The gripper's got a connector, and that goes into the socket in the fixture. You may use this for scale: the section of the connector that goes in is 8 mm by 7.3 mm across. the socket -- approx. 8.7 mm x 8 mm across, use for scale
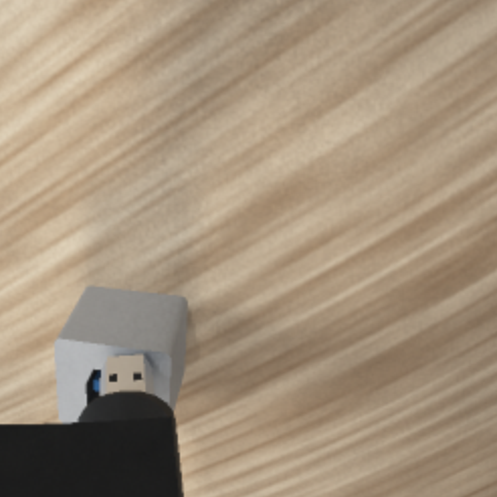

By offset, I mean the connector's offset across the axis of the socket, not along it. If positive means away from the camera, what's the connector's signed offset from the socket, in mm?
-7 mm
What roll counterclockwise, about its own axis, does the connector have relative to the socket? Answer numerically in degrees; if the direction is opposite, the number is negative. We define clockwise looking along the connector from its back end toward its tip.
4.6
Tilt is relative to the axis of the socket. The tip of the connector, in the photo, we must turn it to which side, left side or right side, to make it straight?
right
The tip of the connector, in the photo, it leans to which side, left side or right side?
left
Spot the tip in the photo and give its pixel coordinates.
(126, 373)
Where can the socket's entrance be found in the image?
(111, 390)
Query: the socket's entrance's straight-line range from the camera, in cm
11.8 cm
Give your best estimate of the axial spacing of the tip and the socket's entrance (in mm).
2
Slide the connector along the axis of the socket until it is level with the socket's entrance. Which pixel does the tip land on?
(130, 364)
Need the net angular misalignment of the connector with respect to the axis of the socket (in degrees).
13.4
